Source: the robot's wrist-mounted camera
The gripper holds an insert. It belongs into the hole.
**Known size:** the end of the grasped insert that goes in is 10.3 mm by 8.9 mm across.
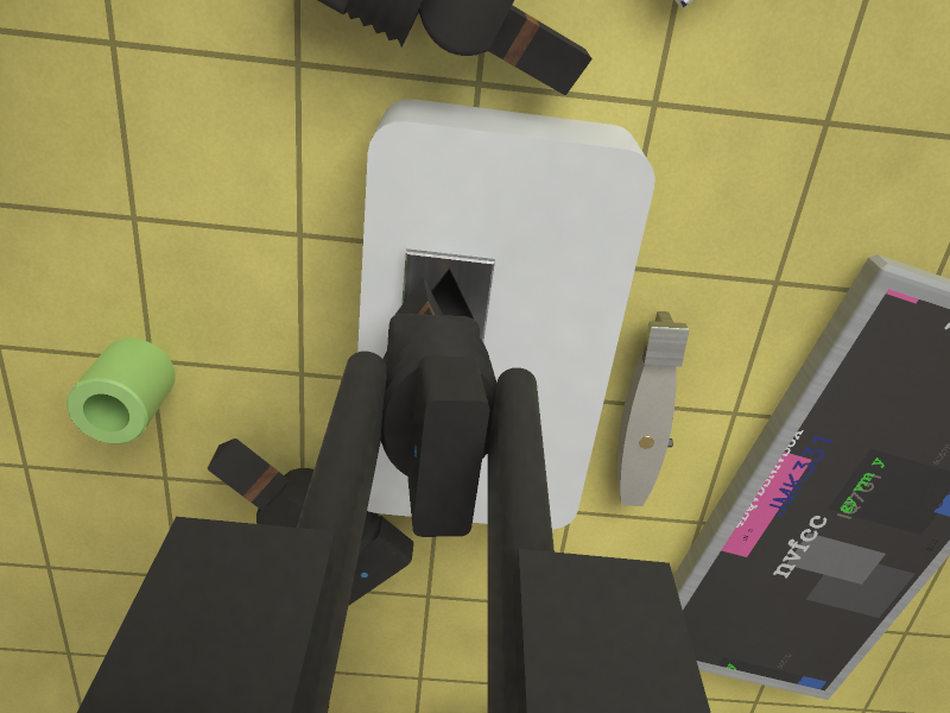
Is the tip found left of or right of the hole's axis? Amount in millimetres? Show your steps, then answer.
Tip at (420,301), hole at (445,302)
Gap along the axis ≈ 0.9 mm
Pushed straight in, it lands at (421,299)
Its miss has a component of 24.7 px left
Scale that way ≈ 4.78 px/mm
Offset = 24.7 / 4.78 = 5.2 mm
Answer: left, 5.2 mm
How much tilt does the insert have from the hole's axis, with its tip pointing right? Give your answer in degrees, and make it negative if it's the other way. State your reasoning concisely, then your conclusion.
Tip at (420,301)
50 mm back along its center line: (445,445)
If it were straight, that would be at (397,442)
The difference has a component of 47.9 px right
At about 6.48 px/mm, that's 47.9 / 6.48 = 7.4 mm
Its rear end leans asin(7.4 / 50) = 9° that way, so its tip points left
Answer: -9
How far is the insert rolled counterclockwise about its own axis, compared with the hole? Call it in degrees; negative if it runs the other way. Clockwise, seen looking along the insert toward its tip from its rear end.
0
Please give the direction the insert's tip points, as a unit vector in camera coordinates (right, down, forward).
[-0.15, -0.52, 0.84]
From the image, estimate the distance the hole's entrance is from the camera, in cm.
16.7 cm
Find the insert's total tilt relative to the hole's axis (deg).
9 deg
